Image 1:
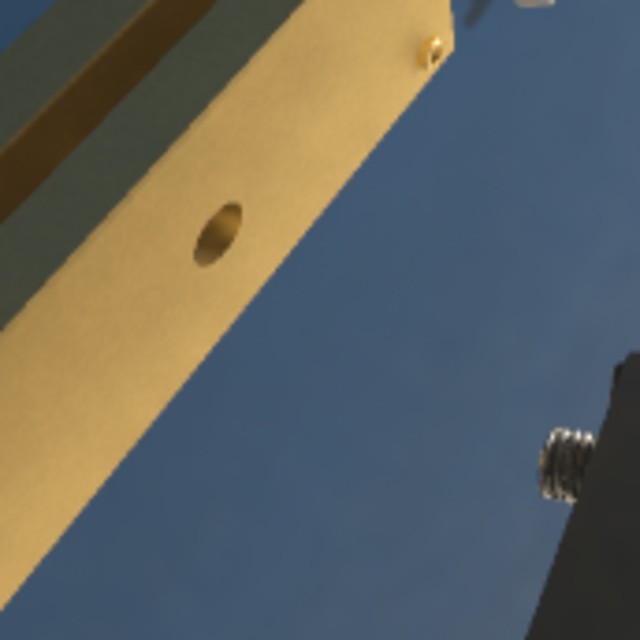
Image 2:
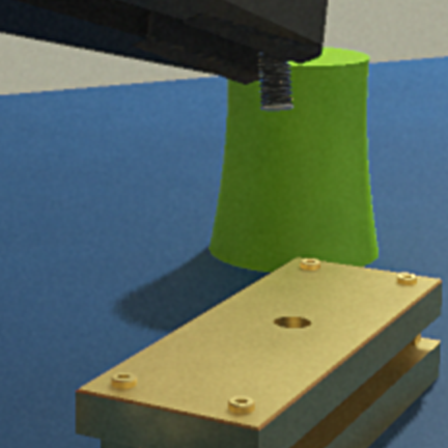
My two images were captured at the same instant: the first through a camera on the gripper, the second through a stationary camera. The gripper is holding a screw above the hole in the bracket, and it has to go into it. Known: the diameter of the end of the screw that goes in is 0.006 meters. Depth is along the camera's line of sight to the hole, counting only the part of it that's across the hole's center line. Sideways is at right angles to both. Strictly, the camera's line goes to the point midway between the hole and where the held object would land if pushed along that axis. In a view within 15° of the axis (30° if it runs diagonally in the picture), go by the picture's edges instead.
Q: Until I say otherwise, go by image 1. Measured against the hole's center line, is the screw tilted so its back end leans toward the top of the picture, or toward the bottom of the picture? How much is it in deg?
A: Up, 17 deg
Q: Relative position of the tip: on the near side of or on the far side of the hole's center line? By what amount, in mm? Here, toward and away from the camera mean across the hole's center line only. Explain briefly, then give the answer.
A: Image 1: tip at [549, 461], hole at [218, 234]
Image 2: tip at [276, 108], hole at [292, 322]
Let g be the gap along the axis, d the offset away from image 1's camera, and s the offset downward in image 1
s ≈ 3.1 mm
In image 1 it looks 33.6 mm out along the axis: 0.9 g + 0.44 d - 0.01 s = 33.6
In image 2 it looks -3.6 mm across the axis (right is positive): 1.0 d - 0.09 s = -3.6
Solving: g = 39.0 mm, d = -3.3 mm
Final answer: Near side, 3.3 mm
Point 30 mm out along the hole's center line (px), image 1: [485, 383]
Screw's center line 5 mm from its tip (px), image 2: [275, 80]
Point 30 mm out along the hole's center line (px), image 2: [296, 157]
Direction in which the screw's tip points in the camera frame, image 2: [0.04, 0.98, -0.20]
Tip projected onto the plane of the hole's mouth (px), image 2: [272, 326]
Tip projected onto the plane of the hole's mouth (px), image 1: [186, 256]
